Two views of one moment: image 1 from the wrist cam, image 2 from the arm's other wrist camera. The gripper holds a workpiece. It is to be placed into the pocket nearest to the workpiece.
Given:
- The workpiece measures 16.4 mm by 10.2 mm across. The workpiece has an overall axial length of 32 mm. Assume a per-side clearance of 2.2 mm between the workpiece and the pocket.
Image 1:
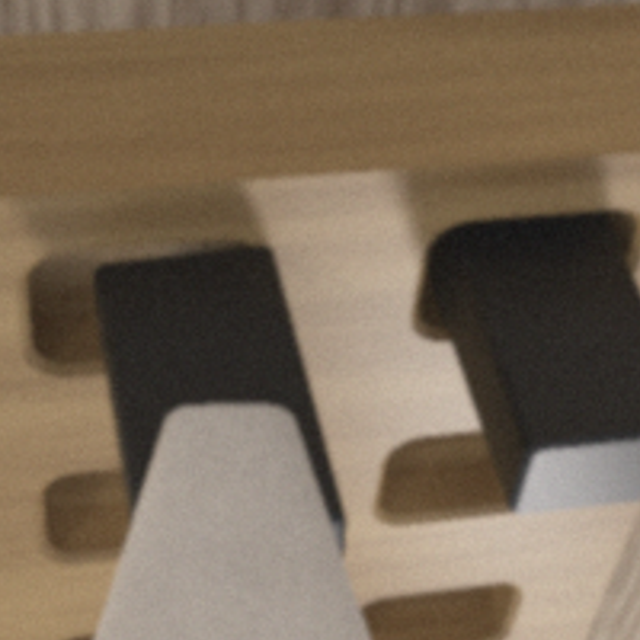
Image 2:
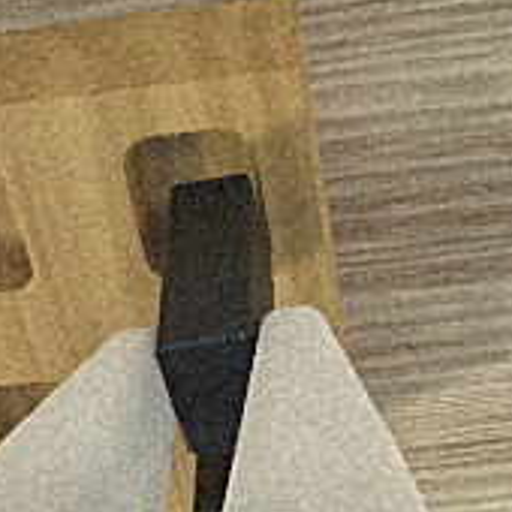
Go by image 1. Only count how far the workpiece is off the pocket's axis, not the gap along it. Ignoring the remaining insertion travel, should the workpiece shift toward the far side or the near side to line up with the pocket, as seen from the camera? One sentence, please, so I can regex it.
It should shift toward the far side.
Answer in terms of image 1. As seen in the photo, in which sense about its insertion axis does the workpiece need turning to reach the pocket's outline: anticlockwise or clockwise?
clockwise
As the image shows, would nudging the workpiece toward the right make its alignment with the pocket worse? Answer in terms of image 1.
Yes
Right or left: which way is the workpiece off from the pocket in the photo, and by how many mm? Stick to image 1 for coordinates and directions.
Right, 4.0 mm
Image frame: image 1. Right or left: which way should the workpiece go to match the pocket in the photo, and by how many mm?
Left, 4.0 mm
